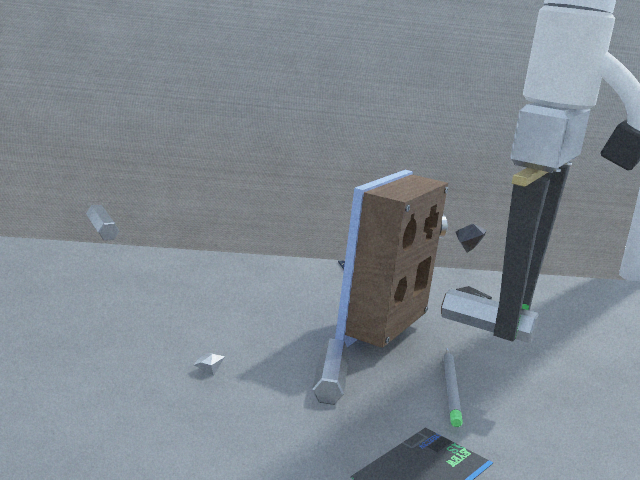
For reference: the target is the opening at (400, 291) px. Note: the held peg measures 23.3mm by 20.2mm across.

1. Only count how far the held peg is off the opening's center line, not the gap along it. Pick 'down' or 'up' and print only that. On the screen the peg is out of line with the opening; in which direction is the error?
up
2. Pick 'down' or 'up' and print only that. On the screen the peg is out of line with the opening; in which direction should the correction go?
down
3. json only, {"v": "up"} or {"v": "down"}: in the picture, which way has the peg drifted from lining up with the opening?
{"v": "up"}
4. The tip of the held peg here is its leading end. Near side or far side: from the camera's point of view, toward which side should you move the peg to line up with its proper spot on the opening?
Far side
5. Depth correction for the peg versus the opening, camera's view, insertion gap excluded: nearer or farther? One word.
farther
